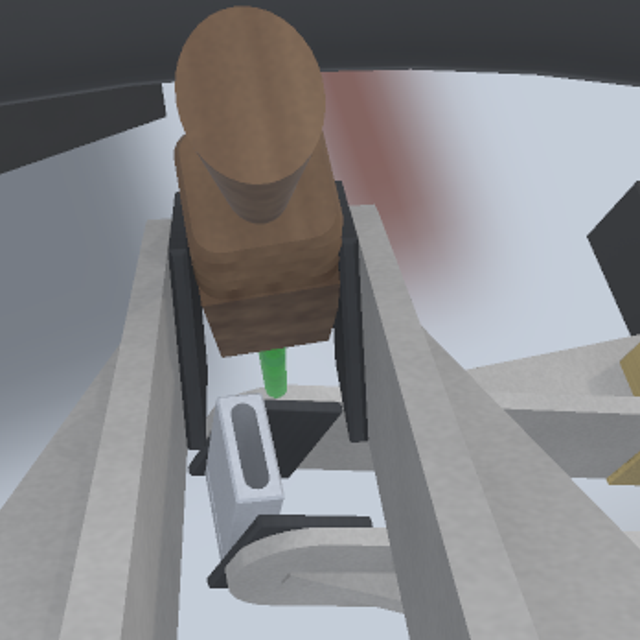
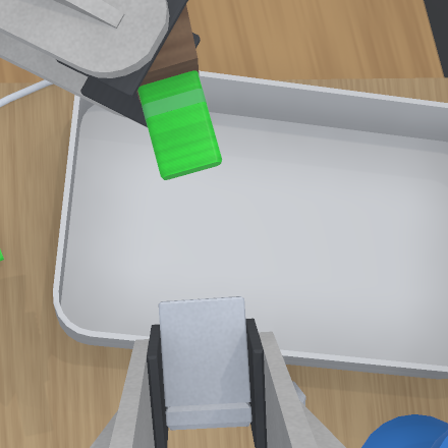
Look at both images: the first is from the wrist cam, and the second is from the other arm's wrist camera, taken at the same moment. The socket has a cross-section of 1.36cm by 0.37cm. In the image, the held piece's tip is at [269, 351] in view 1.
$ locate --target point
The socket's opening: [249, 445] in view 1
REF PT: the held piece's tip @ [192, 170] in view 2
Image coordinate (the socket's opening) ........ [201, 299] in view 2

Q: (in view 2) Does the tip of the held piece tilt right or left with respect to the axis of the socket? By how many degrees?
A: 11° right
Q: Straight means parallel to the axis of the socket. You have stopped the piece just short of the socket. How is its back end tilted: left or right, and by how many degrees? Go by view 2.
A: Left, 11°
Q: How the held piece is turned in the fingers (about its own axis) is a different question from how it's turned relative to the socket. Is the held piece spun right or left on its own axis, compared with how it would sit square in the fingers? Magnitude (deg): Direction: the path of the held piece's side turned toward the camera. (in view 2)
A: 6° right
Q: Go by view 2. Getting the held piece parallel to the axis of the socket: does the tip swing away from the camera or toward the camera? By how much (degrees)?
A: 10° away
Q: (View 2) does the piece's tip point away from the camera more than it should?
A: no
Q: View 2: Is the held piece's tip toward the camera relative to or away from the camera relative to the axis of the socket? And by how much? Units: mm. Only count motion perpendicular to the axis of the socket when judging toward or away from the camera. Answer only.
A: 0.0 mm
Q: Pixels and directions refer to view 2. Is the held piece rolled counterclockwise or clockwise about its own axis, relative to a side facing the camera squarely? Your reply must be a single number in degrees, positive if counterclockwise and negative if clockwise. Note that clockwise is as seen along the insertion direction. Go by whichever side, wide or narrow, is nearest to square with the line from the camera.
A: 2
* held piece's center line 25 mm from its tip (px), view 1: [263, 277]
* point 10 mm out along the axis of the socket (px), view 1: [256, 410]
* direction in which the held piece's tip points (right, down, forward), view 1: [0.14, 0.46, 0.88]
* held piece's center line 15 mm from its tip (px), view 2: [173, 101]
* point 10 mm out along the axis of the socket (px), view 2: [197, 249]
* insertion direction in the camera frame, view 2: [0.07, 1.00, 0.03]
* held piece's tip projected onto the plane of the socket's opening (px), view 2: [200, 299]
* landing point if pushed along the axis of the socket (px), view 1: [250, 445]
